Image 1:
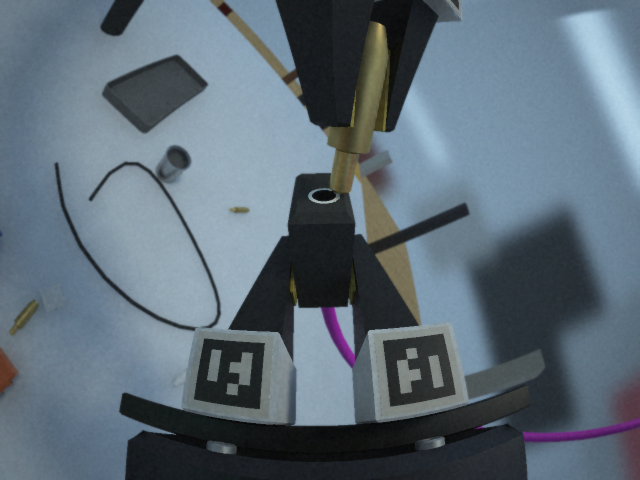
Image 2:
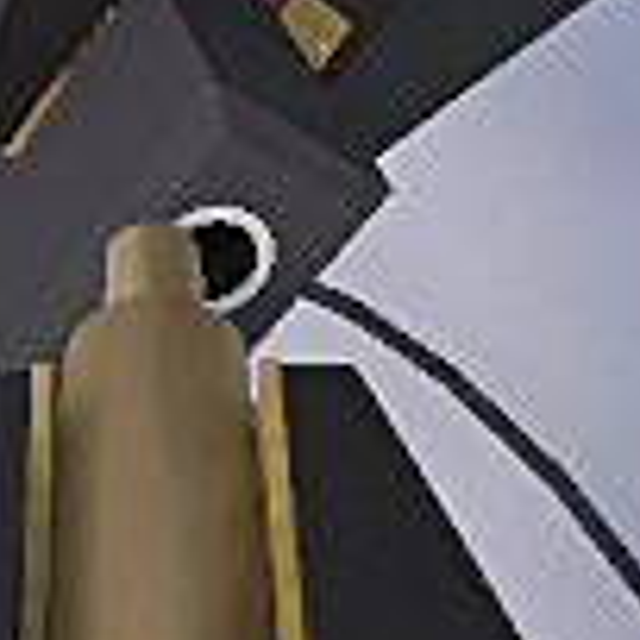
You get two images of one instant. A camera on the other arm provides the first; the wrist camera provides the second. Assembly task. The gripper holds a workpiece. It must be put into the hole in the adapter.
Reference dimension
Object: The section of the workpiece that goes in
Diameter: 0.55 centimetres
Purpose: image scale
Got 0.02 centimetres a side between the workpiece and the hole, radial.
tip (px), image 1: (339, 191)
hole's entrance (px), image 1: (324, 195)
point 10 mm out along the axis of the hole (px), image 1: (323, 156)
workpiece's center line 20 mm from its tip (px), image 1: (355, 109)
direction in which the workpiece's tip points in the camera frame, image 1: [-0.15, 0.84, 0.53]
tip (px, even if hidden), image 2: (153, 254)
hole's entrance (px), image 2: (210, 261)
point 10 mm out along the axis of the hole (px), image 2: (256, 363)
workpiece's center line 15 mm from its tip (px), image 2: (157, 418)
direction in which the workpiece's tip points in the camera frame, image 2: [-0.01, -0.64, 0.77]
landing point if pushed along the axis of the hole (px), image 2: (151, 248)
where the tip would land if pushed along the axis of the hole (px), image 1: (339, 193)
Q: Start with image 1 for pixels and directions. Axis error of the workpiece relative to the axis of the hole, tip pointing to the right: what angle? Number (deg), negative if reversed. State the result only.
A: -10
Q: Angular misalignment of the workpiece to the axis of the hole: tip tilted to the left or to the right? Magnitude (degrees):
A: left, 10°
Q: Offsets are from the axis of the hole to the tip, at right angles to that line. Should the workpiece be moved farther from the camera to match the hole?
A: No
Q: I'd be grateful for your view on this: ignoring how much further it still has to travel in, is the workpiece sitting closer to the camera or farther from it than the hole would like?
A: farther
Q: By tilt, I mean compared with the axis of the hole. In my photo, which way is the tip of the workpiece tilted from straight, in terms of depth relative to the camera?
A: Toward the camera
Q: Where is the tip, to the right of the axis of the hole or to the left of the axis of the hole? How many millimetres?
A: right, 4 mm
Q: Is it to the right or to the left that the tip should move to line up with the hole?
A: left
